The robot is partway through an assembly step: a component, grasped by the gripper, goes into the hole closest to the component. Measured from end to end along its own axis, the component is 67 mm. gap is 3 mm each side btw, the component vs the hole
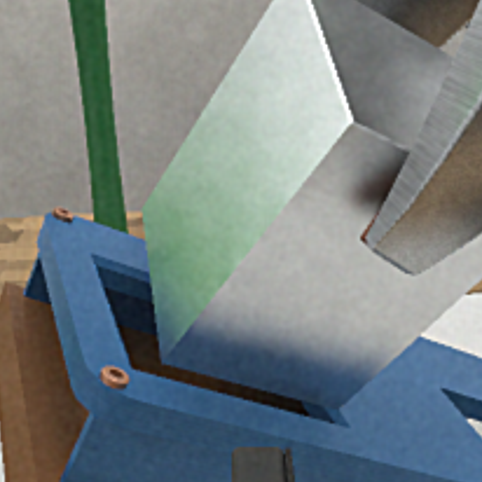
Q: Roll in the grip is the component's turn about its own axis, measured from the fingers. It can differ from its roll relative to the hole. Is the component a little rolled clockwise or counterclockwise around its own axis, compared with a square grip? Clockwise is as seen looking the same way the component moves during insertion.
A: counterclockwise
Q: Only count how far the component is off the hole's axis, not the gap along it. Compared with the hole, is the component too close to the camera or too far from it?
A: Too close
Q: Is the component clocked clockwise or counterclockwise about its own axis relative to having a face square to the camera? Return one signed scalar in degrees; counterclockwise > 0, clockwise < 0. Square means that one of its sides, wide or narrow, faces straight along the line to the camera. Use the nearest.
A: 36
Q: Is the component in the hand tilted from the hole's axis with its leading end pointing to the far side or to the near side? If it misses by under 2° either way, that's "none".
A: far side
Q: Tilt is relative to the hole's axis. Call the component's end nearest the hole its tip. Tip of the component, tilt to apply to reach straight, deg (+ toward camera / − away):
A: 17°
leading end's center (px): [238, 310]
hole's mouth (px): [215, 337]
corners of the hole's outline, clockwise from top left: [98, 258], [272, 315], [342, 422], [137, 366]
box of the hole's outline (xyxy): [98, 258, 342, 422]
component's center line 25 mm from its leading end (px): [296, 240]
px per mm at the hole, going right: 3.9
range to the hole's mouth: 21.8 cm
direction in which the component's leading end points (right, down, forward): [-0.51, 0.52, 0.68]
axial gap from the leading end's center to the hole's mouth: 10 mm
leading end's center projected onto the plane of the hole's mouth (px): [220, 345]
